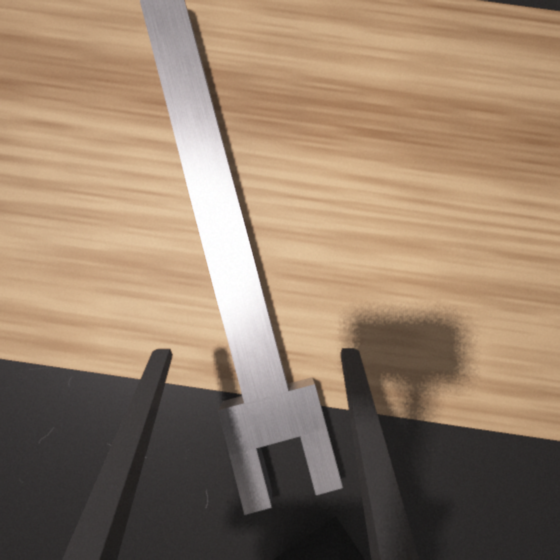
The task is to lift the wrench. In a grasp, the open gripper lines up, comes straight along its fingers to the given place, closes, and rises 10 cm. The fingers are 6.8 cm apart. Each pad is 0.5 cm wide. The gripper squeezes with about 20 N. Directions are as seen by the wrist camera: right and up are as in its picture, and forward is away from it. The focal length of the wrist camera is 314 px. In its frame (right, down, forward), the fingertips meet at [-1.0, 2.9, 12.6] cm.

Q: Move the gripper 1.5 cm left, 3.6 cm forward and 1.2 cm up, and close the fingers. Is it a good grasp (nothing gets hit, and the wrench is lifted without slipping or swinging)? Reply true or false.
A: false
